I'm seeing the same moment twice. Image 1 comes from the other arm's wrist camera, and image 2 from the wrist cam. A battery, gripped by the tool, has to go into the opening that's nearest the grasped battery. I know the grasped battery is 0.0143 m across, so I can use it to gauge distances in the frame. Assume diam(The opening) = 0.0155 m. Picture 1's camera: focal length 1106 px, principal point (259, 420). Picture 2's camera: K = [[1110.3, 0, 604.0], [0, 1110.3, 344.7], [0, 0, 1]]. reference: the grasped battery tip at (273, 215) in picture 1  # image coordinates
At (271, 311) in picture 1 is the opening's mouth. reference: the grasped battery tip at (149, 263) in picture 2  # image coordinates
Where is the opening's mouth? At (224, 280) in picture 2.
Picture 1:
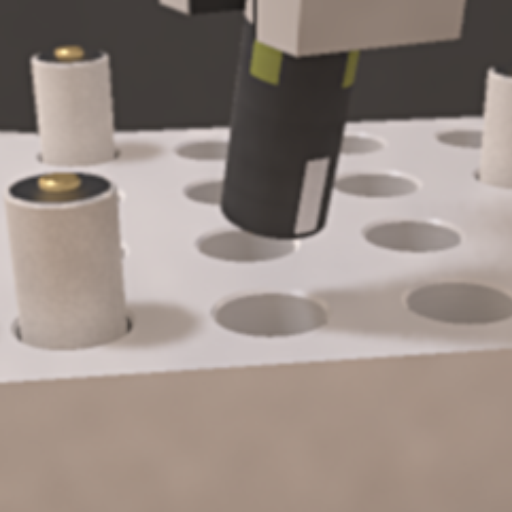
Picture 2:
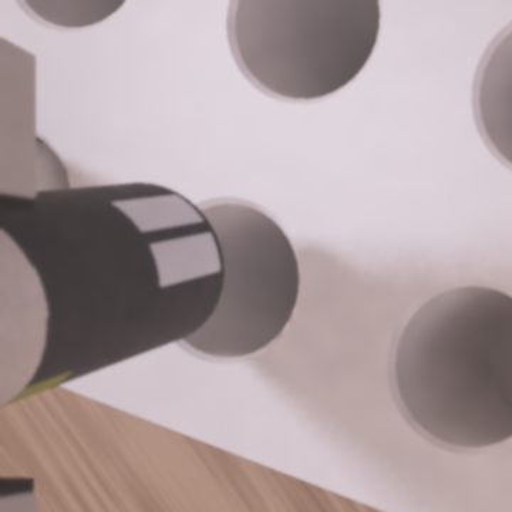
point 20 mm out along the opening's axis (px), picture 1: (271, 168)
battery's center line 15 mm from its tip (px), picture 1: (291, 107)
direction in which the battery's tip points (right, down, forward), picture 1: [-0.14, 0.78, 0.61]
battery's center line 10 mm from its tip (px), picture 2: (83, 279)
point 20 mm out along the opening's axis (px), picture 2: (94, 266)
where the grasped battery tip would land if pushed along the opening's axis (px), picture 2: (230, 273)
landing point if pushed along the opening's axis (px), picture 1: (273, 308)

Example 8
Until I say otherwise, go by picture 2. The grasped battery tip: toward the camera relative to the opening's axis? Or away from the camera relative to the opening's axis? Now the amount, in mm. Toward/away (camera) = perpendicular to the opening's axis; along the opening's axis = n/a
toward, 0.5 mm

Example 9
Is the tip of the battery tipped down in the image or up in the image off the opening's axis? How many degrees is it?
up, 11°

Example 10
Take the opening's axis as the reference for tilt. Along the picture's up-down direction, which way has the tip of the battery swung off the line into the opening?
Upward

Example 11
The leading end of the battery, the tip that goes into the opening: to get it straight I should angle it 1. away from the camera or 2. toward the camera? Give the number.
2

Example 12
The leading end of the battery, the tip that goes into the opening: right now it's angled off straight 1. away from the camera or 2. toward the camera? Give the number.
1
